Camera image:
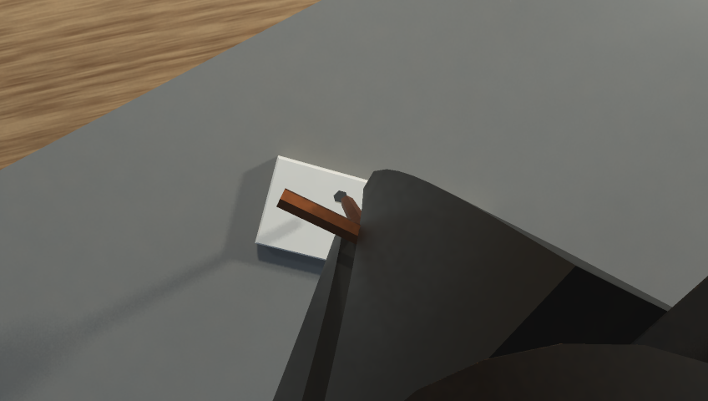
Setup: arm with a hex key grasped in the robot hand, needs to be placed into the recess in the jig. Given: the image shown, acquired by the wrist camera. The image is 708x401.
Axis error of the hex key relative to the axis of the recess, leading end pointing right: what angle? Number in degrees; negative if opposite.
1
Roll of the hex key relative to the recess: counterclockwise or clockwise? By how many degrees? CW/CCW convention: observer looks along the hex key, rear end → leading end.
Clockwise, 11°
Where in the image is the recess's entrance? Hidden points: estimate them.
(340, 197)
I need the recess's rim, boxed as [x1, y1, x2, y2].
[333, 190, 347, 204]
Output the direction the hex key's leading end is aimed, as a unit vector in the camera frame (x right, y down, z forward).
[-0.10, -0.14, 0.98]
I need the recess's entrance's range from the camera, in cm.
13.6 cm
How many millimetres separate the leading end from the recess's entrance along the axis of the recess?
Unclear from nearly end-on: probably 0 to 13 mm. A look from the side would help.
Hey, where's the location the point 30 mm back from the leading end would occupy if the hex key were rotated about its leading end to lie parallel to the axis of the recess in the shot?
(360, 220)
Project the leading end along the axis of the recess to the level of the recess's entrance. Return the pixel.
(344, 198)
